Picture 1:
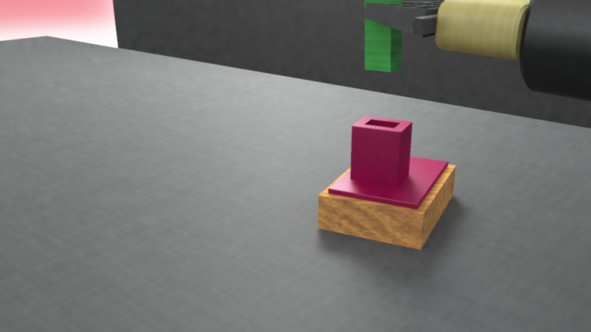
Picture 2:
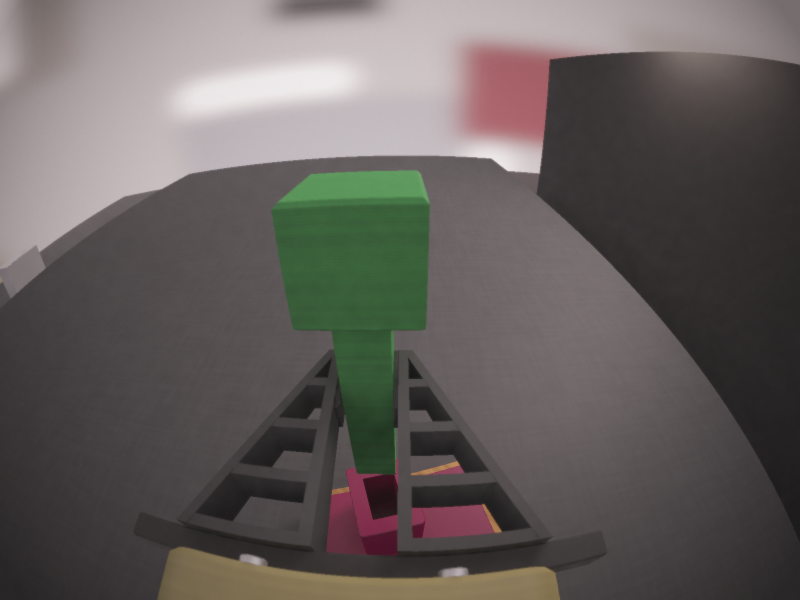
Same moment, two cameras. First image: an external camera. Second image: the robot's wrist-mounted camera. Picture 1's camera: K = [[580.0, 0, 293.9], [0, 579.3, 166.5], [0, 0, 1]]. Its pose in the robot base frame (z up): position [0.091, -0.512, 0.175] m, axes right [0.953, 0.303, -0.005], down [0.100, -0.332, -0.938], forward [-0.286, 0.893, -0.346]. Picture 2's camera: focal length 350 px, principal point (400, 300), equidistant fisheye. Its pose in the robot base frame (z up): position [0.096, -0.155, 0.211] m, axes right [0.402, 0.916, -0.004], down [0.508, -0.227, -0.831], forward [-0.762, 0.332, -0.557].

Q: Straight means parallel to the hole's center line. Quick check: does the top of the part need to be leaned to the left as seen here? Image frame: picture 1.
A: No.

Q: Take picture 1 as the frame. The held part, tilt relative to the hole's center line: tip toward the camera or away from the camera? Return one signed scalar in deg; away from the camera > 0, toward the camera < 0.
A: -1

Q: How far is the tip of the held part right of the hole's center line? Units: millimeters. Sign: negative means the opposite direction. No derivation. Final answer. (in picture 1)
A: -1

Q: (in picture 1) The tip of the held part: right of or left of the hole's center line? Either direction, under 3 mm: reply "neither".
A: neither

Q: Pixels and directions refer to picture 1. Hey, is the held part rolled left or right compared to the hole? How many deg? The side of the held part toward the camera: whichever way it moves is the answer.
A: left, 15 deg

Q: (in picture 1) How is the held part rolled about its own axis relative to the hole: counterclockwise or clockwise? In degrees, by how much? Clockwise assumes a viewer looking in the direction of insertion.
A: clockwise, 15 deg
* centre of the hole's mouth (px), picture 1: (382, 123)
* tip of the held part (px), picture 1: (383, 69)
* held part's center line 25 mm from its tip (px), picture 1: (383, 30)
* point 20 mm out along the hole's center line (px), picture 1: (383, 94)
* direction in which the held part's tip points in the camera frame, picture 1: [0.04, 0.95, 0.32]
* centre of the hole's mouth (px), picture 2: (383, 495)
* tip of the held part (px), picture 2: (377, 450)
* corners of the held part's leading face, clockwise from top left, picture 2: (361, 428), (396, 429), (395, 474), (356, 473)
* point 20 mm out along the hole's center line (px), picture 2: (381, 474)
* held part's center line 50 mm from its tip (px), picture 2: (367, 339)
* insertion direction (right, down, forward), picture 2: [0.00, 0.83, 0.56]
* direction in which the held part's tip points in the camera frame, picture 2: [0.01, 0.85, 0.52]
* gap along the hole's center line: 37 mm
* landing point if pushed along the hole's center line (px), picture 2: (382, 493)
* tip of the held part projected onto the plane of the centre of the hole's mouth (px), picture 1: (380, 123)
